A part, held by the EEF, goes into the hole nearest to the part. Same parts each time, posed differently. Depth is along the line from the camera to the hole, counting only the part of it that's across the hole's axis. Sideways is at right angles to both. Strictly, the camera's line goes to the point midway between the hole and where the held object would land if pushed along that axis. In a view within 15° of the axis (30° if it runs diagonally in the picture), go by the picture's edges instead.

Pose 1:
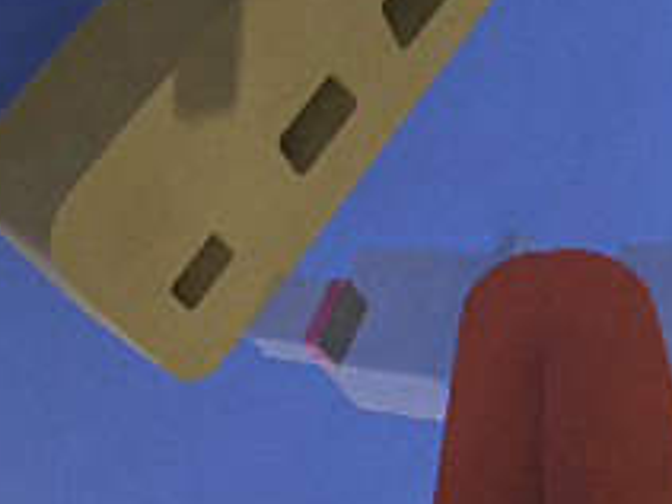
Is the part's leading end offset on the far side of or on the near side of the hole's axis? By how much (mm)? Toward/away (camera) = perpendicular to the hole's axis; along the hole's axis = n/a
Far side, 1.8 mm
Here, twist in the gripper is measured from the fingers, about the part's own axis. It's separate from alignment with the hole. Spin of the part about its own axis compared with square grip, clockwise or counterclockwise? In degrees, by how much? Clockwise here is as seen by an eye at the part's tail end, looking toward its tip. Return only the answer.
Counterclockwise, 14°
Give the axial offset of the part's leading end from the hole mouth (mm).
13.7 mm

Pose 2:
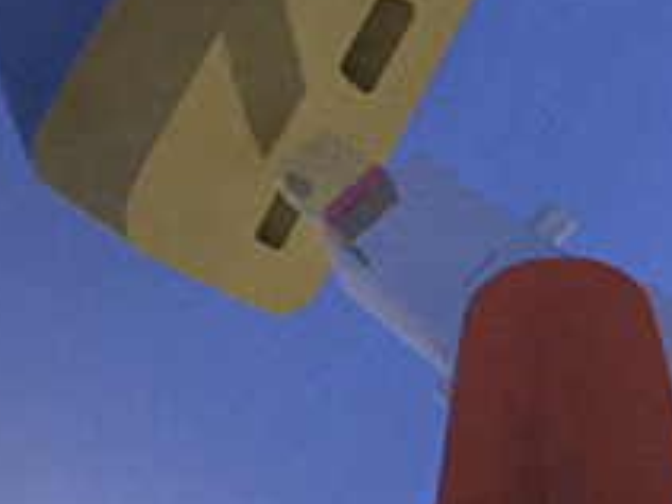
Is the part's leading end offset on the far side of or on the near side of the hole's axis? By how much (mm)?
Near side, 5.6 mm
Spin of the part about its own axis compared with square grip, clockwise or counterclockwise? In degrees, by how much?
Counterclockwise, 11°
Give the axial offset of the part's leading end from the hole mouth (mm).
4.0 mm

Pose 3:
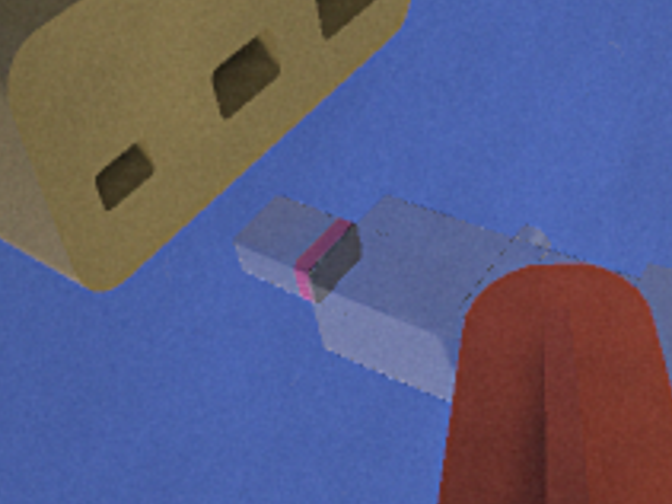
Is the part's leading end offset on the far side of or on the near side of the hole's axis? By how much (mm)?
Far side, 0.2 mm
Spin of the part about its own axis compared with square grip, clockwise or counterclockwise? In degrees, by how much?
0°
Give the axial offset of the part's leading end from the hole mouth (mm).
28.5 mm
